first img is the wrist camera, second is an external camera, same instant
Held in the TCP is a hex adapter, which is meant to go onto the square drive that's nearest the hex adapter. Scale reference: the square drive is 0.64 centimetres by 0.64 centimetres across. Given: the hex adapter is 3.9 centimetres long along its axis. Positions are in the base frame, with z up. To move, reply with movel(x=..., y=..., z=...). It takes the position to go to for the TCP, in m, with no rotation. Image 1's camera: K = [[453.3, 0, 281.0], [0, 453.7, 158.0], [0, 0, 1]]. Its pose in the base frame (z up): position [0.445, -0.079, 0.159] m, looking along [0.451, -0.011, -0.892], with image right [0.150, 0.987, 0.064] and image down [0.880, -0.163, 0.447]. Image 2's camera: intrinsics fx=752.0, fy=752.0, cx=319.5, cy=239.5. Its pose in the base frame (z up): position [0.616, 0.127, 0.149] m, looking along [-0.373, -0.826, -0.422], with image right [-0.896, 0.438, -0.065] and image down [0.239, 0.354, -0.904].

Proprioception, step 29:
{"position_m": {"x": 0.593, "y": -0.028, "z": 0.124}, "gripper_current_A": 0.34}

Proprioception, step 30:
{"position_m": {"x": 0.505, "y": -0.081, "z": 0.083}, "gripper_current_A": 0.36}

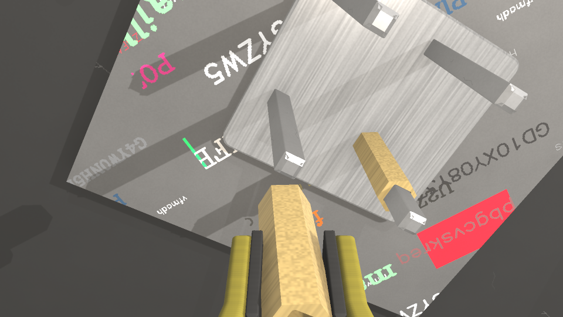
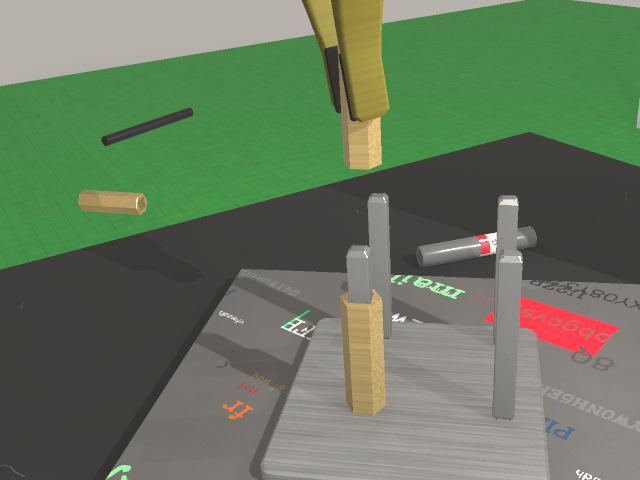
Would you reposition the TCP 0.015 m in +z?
movel(x=0.505, y=-0.081, z=0.098)

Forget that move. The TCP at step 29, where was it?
{"x": 0.593, "y": -0.028, "z": 0.124}
